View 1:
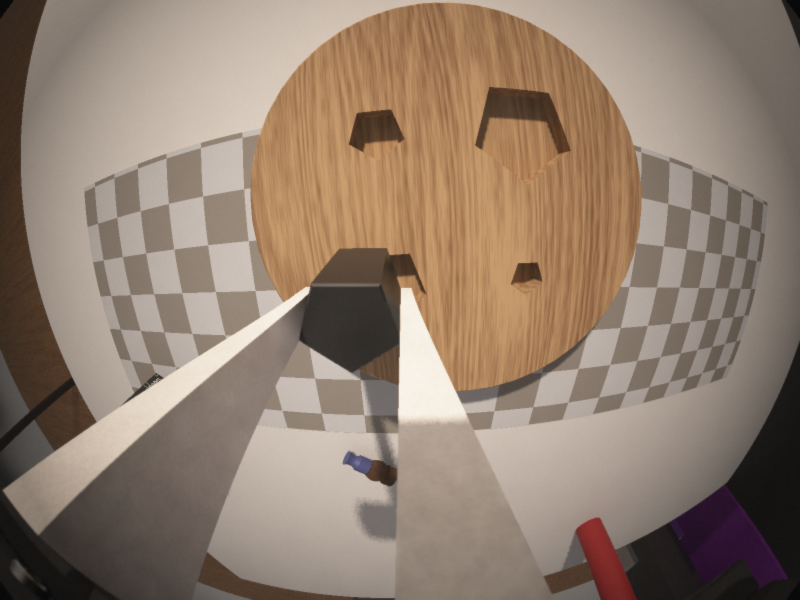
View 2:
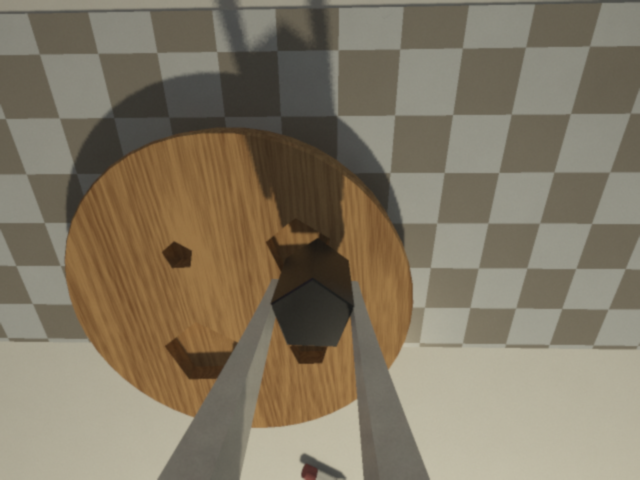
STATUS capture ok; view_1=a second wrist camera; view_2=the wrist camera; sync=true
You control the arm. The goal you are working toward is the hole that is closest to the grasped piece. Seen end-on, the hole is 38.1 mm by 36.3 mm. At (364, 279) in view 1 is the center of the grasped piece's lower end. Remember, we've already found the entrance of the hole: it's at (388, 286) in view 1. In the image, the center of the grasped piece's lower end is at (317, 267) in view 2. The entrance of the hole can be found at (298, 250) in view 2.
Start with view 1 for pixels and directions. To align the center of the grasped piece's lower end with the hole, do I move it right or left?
right
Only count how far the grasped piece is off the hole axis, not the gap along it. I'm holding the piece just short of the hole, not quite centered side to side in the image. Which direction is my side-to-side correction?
Rightward.
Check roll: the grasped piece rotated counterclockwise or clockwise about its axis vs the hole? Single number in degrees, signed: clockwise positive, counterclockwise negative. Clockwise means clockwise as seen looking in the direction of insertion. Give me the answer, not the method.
4.9
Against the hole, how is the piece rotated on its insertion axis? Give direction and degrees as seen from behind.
Clockwise 4.9°
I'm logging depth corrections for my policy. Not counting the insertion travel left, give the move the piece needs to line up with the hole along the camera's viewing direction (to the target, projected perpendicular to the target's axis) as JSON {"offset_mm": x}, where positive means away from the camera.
{"offset_mm": 3}
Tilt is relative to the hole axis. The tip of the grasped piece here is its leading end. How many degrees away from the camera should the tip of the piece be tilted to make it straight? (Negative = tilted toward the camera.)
2.7°
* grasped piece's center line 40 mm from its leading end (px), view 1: (351, 315)
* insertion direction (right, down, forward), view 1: [0.01, -0.34, 0.94]
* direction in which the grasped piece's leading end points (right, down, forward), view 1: [0.00, -0.38, 0.92]
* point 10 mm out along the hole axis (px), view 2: (297, 257)
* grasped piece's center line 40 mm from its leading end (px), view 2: (313, 305)
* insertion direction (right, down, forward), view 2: [0.03, -0.39, 0.92]
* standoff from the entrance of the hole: 9 mm
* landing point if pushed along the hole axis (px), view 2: (317, 260)
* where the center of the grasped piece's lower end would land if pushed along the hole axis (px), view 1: (366, 273)
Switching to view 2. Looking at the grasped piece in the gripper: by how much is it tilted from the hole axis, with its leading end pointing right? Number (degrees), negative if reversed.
0.8
